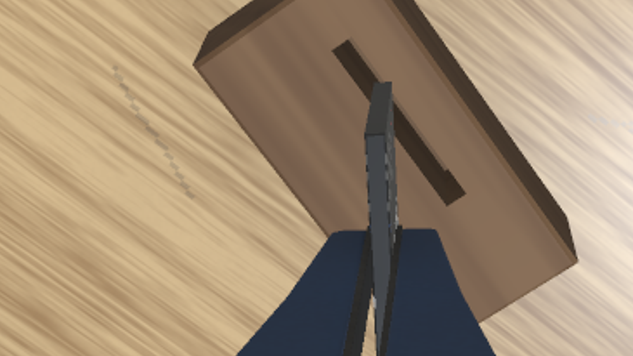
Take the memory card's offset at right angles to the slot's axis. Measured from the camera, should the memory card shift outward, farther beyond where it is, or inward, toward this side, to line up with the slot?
Inward
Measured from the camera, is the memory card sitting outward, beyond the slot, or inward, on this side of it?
Outward
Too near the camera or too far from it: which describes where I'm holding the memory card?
Too far from it.
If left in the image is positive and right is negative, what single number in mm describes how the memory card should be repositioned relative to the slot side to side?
-1 mm
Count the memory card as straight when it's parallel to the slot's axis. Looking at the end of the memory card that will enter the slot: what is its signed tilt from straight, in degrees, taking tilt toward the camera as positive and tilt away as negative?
-8°
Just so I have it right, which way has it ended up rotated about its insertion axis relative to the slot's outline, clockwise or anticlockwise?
Clockwise
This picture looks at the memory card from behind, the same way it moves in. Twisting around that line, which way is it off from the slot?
Clockwise.
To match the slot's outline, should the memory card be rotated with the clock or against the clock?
against
